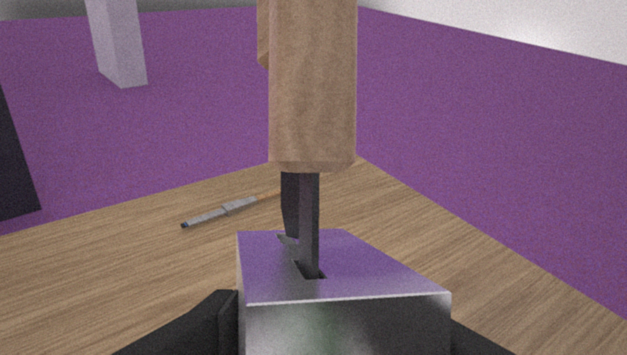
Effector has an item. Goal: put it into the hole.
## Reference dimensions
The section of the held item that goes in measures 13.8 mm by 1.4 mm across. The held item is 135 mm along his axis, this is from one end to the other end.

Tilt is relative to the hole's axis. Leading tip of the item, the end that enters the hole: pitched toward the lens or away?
Toward the lens

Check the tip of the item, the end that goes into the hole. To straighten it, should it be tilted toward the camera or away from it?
Away from it

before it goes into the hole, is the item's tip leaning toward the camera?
yes

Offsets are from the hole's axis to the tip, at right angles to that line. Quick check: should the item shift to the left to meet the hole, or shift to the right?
It should shift to the left.
